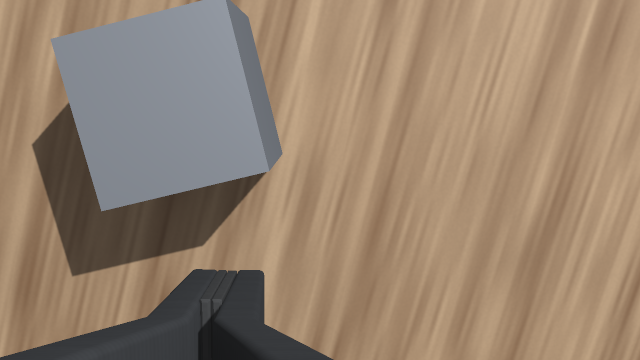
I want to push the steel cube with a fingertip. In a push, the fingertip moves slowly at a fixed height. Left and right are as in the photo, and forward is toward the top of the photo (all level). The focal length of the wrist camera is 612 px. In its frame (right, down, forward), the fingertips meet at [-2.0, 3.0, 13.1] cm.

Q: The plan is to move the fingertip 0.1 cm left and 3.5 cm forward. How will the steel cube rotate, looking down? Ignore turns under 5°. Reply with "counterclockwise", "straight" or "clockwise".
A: counterclockwise
